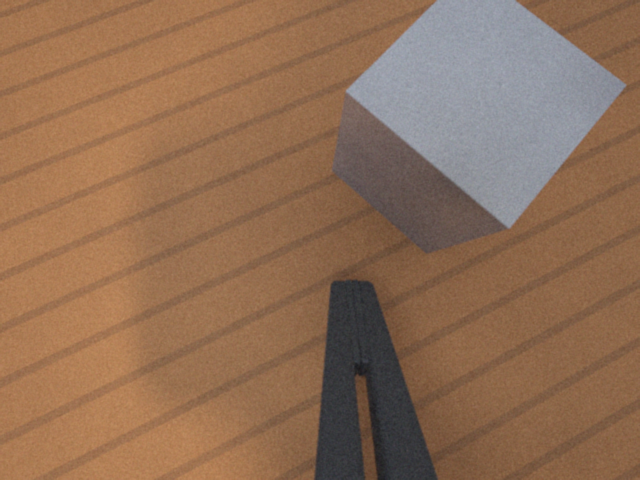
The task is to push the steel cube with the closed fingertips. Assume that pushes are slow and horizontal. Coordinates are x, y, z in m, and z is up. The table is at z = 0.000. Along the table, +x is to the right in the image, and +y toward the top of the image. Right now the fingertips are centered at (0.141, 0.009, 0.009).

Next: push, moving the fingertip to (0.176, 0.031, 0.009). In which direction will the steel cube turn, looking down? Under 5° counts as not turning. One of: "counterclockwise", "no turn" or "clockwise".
counterclockwise
